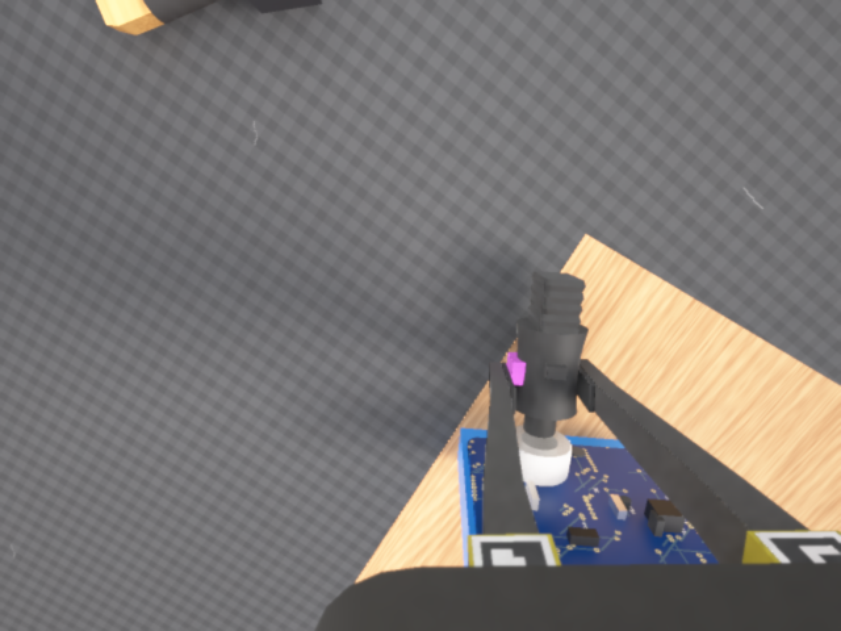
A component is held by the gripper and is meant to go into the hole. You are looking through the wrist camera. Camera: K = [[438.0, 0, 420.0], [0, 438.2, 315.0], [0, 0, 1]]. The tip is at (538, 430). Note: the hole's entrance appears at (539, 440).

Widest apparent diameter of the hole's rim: 38 px
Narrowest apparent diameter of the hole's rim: 18 px
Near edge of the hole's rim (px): (538, 449)
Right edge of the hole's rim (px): (558, 444)
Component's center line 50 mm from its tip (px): (552, 316)
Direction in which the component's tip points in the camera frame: [-0.05, 0.97, 0.22]
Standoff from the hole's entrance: 2.3 mm
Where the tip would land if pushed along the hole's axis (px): (538, 435)
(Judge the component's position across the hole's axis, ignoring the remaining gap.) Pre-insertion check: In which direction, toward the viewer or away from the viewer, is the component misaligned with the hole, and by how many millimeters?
Away from the viewer, 3.5 mm
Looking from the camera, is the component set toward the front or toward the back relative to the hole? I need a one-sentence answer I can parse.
It is set toward the back.
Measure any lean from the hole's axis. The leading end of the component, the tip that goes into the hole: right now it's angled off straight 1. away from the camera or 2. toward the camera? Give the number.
2
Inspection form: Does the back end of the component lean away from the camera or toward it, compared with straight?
The back end leans 2° away from the camera.
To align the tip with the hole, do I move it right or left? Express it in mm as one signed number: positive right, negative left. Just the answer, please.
0.8
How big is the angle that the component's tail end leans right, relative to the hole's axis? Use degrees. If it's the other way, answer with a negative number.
-1
